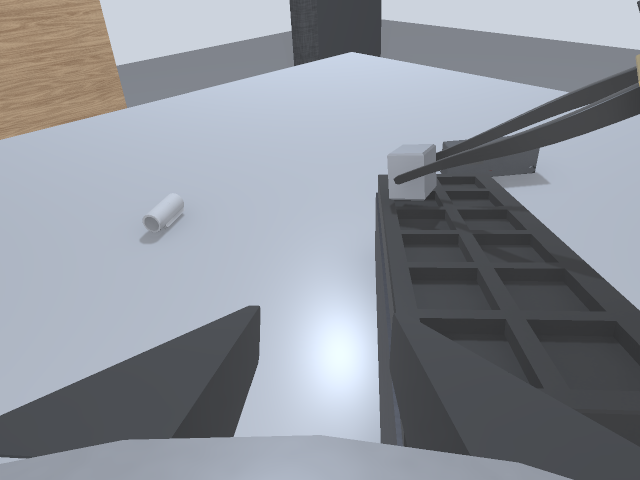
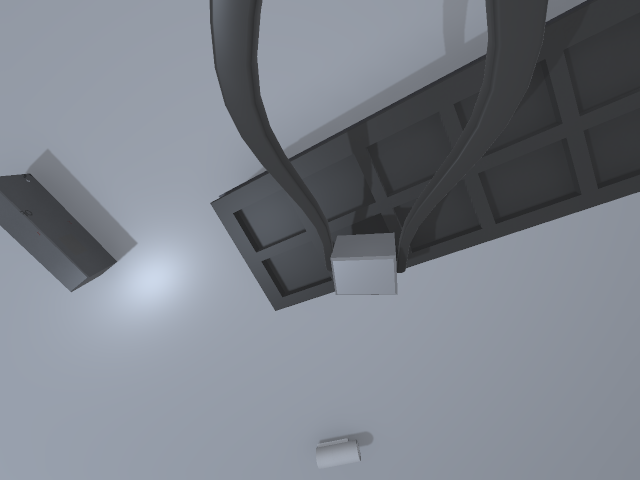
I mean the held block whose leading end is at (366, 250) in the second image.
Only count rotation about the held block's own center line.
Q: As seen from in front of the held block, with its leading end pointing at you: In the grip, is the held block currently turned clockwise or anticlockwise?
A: Clockwise
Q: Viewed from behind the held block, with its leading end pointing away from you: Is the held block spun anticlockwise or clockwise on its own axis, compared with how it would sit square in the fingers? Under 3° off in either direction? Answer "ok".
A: Anticlockwise
